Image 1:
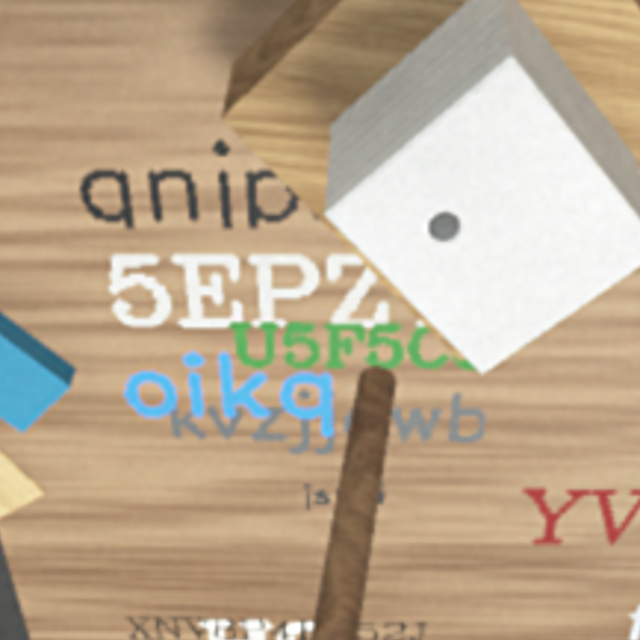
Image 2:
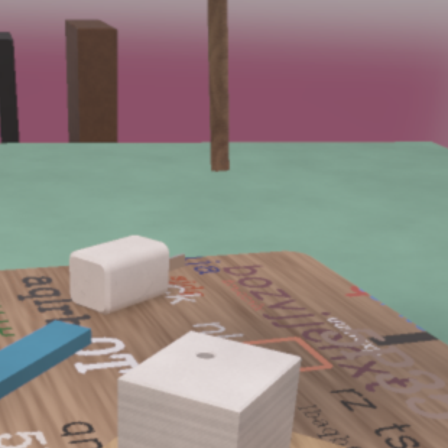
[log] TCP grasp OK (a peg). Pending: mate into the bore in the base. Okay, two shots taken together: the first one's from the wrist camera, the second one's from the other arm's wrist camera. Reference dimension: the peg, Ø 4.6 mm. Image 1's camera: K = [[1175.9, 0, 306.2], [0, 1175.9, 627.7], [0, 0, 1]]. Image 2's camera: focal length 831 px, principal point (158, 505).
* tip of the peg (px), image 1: (377, 381)
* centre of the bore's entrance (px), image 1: (444, 228)
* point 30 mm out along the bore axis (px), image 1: (451, 347)
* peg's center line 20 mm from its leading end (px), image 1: (357, 499)
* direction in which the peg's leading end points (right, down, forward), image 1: [0.14, -0.77, 0.62]
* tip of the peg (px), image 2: (220, 170)
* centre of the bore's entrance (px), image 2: (205, 354)
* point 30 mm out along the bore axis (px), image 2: (212, 239)
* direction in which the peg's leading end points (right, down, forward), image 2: [0.05, 0.88, 0.48]
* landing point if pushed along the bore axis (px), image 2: (209, 339)
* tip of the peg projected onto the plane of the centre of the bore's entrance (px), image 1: (379, 198)
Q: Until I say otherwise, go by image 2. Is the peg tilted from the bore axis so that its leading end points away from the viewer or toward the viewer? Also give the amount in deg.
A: toward, 4.2°
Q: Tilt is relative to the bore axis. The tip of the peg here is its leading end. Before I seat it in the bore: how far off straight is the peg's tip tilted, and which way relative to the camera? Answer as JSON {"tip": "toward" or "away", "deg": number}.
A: {"tip": "toward", "deg": 4.2}
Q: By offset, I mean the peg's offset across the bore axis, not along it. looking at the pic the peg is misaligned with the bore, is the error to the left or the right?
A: to the right
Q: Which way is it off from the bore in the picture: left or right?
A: Right
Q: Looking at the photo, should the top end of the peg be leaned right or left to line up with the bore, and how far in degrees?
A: Right, 4.9°
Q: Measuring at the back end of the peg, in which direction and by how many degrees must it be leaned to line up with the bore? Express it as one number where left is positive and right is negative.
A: -4.9°
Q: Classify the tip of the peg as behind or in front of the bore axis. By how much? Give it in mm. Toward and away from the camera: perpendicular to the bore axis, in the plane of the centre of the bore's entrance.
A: behind, 10.6 mm
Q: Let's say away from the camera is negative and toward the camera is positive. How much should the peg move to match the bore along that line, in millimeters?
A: +10.6 mm
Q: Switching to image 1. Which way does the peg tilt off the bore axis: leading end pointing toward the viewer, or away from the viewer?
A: toward
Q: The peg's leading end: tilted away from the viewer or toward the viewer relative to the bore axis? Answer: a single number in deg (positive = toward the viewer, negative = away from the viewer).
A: 2.6
